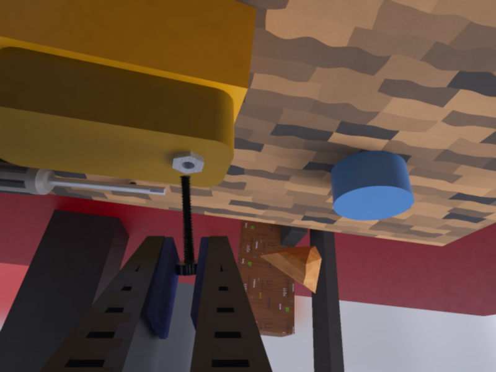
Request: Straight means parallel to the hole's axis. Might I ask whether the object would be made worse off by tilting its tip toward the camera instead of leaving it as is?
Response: Yes
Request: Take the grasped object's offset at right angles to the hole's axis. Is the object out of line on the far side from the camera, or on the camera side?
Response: On the camera side, 2.3 mm.
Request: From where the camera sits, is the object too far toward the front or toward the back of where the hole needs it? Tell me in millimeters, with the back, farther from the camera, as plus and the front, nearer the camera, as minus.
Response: -2.3 mm
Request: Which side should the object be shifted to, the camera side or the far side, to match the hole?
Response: The far side, 2.3 mm.
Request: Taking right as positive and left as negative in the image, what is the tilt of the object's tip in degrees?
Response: -8°
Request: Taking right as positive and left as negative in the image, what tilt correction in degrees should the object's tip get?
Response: 8°
